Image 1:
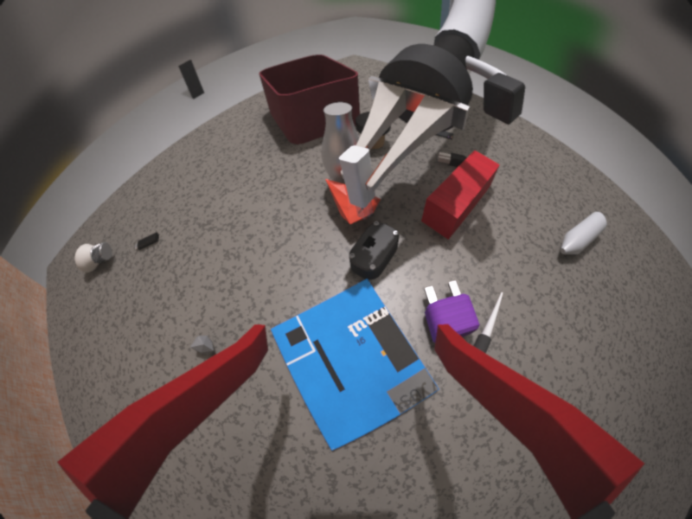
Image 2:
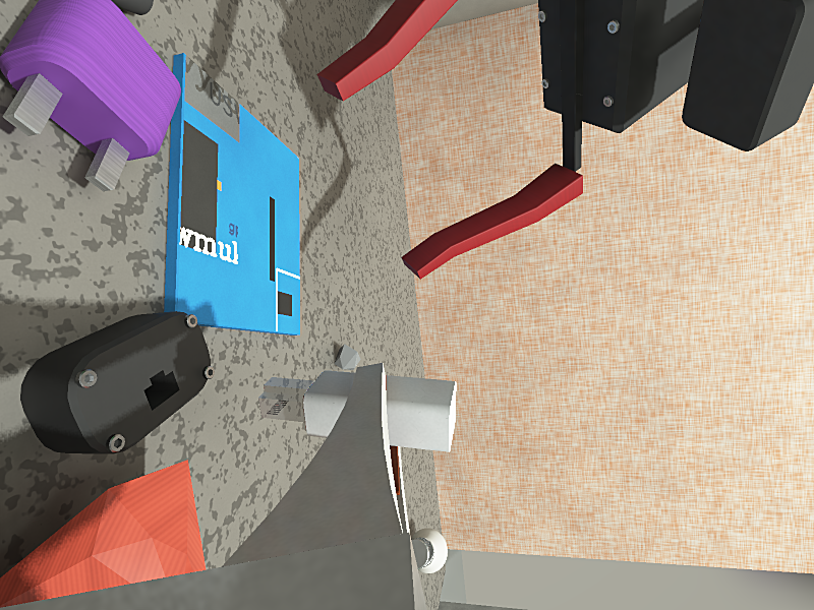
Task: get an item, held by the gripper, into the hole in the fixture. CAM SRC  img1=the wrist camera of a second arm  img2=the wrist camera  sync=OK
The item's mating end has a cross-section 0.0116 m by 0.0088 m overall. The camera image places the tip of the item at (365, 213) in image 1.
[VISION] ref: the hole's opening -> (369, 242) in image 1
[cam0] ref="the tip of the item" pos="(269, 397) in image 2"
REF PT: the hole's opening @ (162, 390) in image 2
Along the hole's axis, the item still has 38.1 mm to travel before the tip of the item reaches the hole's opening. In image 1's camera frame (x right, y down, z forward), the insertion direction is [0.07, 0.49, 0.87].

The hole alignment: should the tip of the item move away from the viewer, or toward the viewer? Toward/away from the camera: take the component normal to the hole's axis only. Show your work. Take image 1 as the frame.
Image 1: leading end at (365, 213), hole at (369, 242)
Image 2: leading end at (269, 397), hole at (162, 390)
Let g be the gap along the axis, d the offset away from image 1's camera, and s the offset to the right in image 1
s ≈ -2.8 mm
In image 1 it looks 22.6 mm out along the axis: 0.55 g + 0.84 d + 0.01 s = 22.6
In image 2 it looks 28.1 mm out along the axis: 0.71 g - 0.33 d - 0.62 s = 28.1
Solving: g = 38.1 mm, d = 2.0 mm
Answer: toward
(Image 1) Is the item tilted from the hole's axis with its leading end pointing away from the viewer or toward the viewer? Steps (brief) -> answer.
If it were straight, the item would be seen about 40° from end-on
It's seen about 44° from end-on
Its back end leans 44 - 40 = 4° away from the viewer, so its leading end points toward the viewer
Answer: toward
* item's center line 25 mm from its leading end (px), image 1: (360, 189)
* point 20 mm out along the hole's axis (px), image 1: (369, 228)
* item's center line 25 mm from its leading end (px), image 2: (348, 404)
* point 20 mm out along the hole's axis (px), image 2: (215, 388)
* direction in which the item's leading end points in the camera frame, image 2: [-0.98, -0.04, 0.21]
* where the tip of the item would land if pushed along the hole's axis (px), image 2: (165, 399)
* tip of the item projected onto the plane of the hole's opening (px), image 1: (365, 240)
